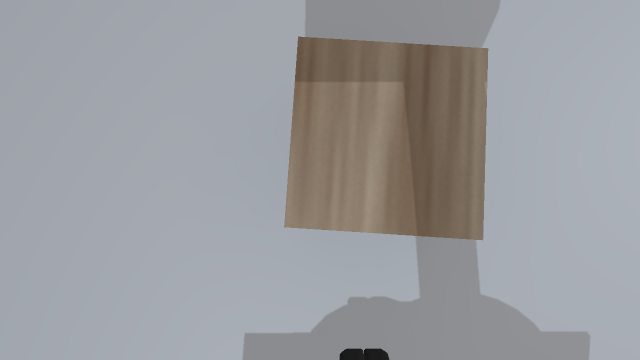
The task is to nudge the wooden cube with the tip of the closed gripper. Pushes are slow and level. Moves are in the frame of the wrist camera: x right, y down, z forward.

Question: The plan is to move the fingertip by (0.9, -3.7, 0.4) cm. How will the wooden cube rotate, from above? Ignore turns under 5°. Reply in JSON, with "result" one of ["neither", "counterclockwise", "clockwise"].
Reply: {"result": "counterclockwise"}

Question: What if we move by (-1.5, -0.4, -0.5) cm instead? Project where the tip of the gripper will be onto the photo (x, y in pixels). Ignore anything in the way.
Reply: (297, 343)
